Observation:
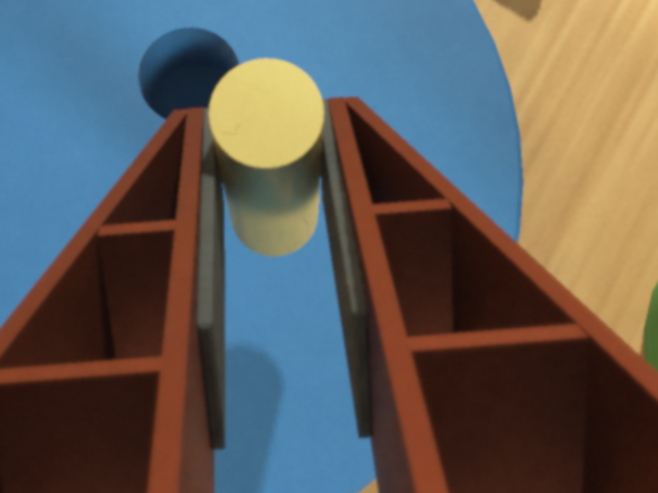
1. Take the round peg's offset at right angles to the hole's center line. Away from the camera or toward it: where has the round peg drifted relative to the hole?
Toward it
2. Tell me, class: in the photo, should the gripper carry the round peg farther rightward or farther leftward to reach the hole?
It should carry it farther leftward.
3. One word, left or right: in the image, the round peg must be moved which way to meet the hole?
left
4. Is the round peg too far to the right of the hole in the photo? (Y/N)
Y
